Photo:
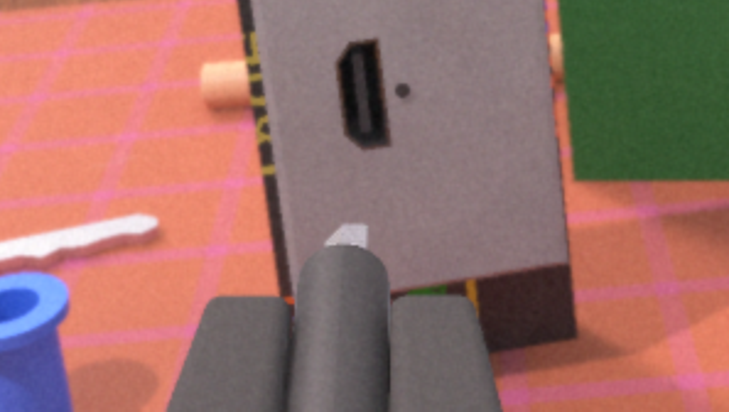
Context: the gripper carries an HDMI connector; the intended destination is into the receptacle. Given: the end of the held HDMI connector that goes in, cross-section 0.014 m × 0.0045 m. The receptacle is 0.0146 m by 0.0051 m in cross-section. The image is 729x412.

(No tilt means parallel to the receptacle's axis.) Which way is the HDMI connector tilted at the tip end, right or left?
Right
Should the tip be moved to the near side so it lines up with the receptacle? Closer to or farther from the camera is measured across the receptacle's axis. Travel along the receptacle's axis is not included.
yes
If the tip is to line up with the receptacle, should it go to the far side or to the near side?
near side
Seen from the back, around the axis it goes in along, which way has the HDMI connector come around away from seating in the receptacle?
Clockwise
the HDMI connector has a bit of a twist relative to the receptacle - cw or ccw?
cw
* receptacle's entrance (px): (362, 95)
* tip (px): (346, 283)
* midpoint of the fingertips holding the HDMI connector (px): (340, 399)
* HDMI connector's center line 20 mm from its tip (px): (340, 393)
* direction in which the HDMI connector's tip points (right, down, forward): [-0.01, -0.25, 0.97]
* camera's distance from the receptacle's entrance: 21.7 cm
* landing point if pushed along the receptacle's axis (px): (319, 119)
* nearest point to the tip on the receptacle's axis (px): (399, 254)
